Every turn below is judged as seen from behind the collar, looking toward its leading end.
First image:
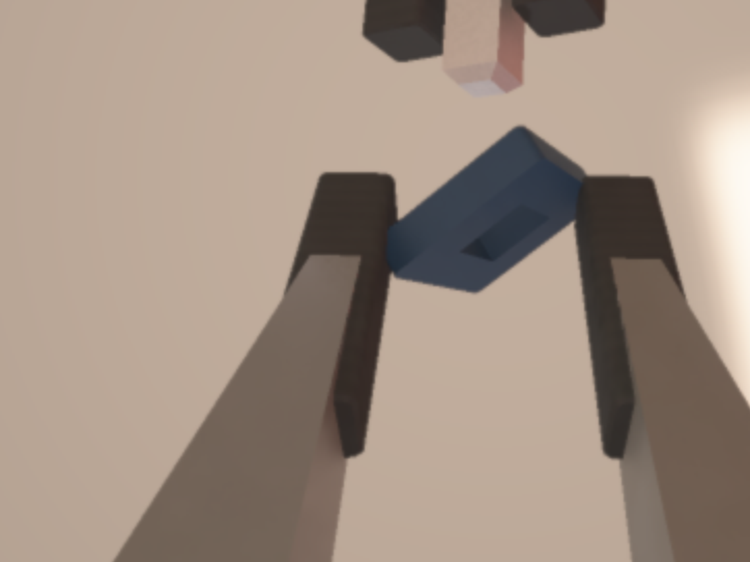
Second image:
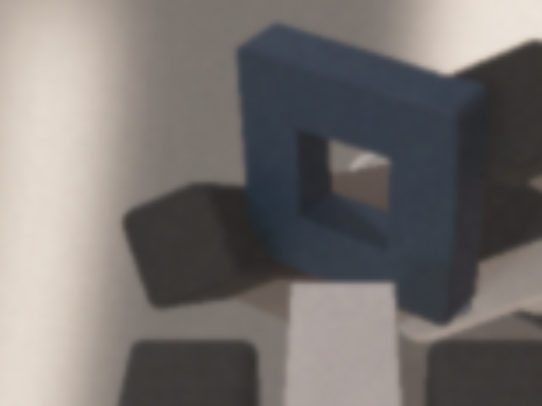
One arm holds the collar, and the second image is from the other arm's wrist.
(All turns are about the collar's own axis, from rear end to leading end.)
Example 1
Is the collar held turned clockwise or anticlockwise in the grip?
Anticlockwise
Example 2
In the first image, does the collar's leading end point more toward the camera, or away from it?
Away
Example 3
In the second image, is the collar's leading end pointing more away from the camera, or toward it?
Toward
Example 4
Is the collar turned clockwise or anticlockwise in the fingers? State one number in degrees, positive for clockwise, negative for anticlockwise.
-30
